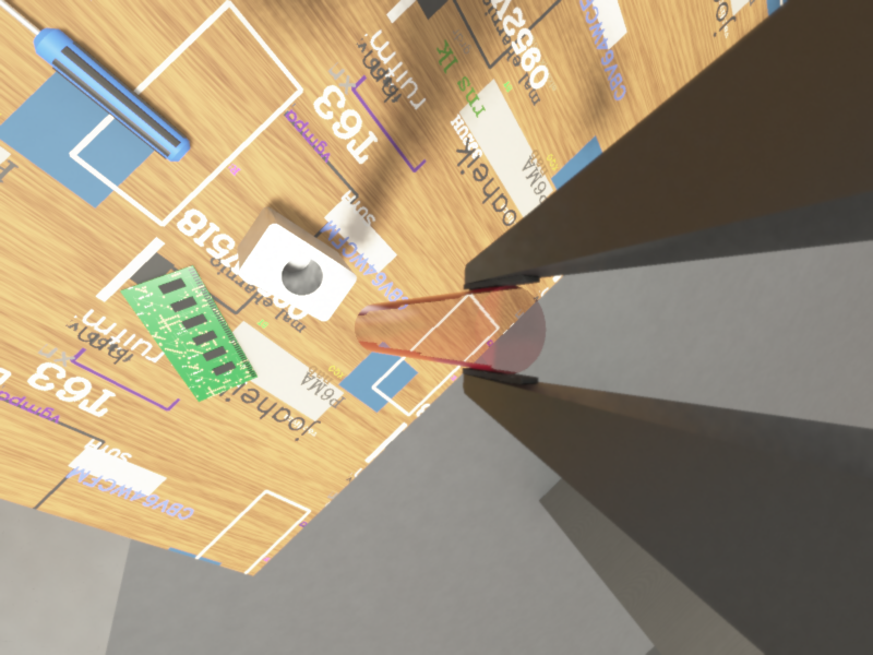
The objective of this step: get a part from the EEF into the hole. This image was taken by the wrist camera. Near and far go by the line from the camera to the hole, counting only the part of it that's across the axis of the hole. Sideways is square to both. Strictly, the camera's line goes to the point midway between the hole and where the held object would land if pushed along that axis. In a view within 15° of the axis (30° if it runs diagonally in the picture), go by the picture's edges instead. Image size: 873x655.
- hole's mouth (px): [302, 276]
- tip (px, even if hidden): [377, 327]
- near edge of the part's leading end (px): [365, 309]
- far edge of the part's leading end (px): [389, 345]
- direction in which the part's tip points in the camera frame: [-0.47, 0.00, 0.88]
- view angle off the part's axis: 20°
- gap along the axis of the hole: 73.6 mm
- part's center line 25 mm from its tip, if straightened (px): [393, 350]
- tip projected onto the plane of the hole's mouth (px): [344, 279]
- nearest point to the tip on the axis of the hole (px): [325, 326]
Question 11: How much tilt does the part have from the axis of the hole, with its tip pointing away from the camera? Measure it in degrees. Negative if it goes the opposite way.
20
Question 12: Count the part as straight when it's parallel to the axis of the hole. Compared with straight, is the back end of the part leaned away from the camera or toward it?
Toward the camera
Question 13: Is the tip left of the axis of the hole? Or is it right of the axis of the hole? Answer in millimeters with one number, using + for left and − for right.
-21.3
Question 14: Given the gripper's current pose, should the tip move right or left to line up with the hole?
left
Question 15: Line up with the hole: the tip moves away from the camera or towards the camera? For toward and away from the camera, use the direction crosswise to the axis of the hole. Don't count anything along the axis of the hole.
towards
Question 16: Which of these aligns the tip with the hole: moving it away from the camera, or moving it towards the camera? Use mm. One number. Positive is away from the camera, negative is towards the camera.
-14.7
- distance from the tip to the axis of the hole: 25.8 mm
